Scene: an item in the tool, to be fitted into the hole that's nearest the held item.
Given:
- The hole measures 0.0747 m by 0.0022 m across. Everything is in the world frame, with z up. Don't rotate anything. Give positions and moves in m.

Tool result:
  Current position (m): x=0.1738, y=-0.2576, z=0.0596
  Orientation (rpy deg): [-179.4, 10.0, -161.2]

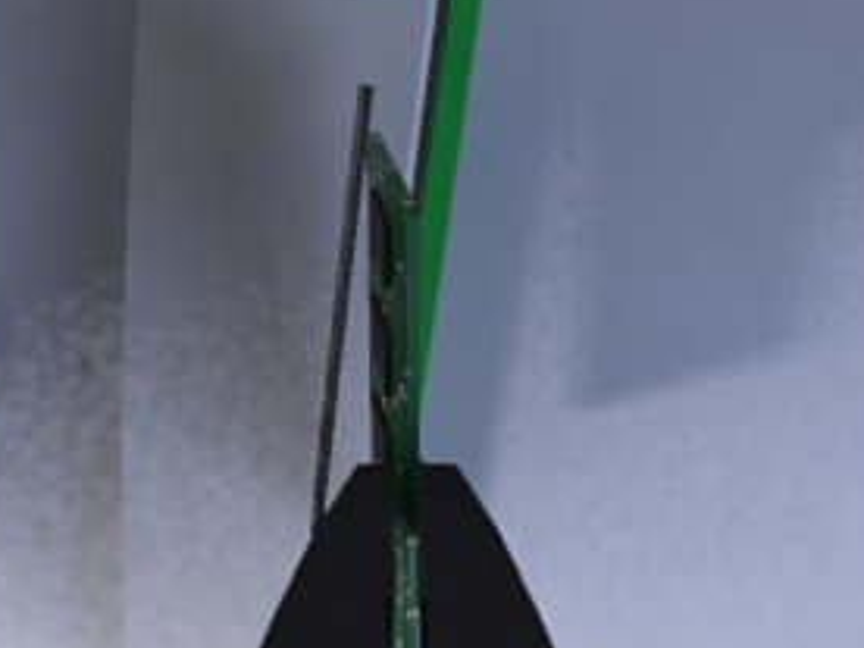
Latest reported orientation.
[-179.4, 10.0, -161.2]
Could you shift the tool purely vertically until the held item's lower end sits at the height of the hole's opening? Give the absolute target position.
x=0.1738, y=-0.2576, z=0.0499
